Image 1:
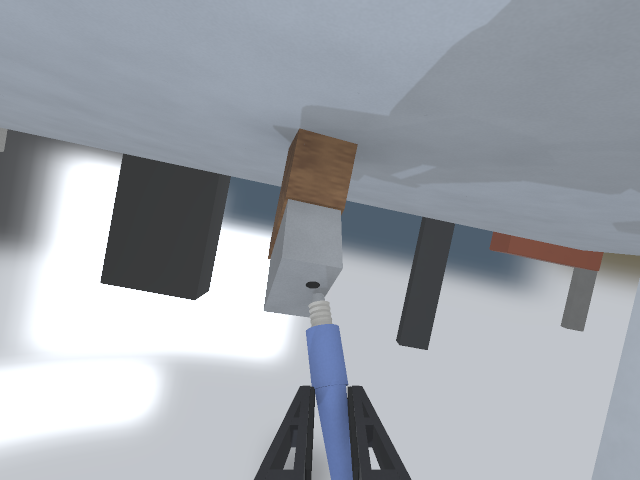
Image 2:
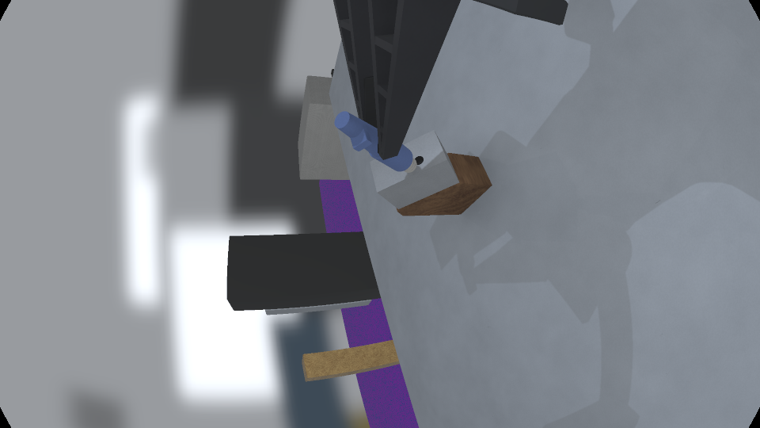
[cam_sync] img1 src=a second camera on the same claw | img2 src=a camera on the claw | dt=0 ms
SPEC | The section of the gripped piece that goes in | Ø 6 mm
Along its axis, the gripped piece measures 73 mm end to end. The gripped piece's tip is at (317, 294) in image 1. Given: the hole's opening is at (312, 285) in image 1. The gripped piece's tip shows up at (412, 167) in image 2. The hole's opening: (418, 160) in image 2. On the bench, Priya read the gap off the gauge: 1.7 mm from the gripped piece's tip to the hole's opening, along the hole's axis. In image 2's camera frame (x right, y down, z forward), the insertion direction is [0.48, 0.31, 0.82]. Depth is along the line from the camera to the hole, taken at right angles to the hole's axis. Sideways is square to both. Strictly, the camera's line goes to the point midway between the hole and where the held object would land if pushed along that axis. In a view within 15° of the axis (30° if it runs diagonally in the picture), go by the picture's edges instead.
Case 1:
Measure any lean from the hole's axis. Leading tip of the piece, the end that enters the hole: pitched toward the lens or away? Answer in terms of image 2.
Away
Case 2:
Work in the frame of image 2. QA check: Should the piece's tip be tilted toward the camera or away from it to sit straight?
The tip should be tilted 8° toward the camera.
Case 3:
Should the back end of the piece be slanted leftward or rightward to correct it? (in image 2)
It should be slanted rightward.
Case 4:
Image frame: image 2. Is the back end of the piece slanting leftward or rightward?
It slants leftward.
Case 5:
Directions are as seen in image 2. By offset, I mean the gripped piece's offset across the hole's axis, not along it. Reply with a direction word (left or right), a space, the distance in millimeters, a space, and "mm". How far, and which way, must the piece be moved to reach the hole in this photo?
right 6.0 mm
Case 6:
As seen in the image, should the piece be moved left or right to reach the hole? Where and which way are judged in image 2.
Right
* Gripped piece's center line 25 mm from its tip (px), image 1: (325, 348)
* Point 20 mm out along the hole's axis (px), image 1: (311, 325)
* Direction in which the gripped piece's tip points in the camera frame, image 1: [-0.14, -0.85, 0.51]
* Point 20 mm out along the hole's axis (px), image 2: (406, 144)
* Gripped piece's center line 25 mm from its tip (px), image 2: (394, 154)
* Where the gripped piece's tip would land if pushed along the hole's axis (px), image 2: (413, 168)
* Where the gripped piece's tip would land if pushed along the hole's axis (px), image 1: (317, 291)
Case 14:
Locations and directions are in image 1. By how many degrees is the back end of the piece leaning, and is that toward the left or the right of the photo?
8°, toward the right.
